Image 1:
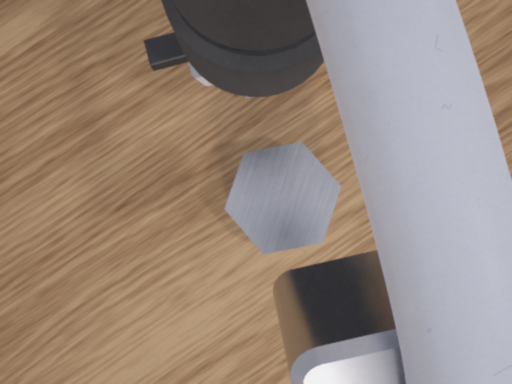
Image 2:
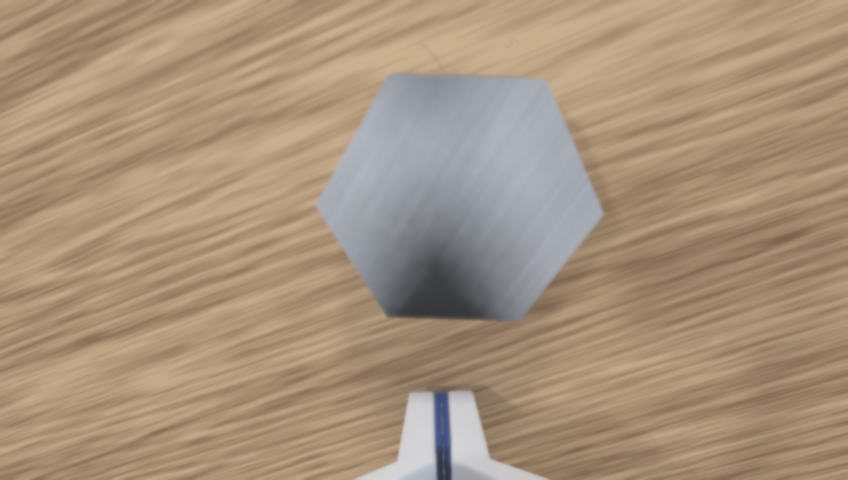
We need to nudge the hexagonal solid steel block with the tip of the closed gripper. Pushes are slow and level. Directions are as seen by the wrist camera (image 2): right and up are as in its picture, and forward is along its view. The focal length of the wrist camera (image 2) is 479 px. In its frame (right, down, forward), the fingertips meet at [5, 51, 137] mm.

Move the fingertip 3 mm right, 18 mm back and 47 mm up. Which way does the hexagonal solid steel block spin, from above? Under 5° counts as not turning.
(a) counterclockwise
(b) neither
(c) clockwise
b

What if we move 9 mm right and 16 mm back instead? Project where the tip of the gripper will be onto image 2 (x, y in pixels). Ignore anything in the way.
[479, 442]

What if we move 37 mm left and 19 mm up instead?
[311, 353]

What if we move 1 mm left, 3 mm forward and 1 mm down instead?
[437, 420]

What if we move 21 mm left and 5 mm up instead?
[368, 400]
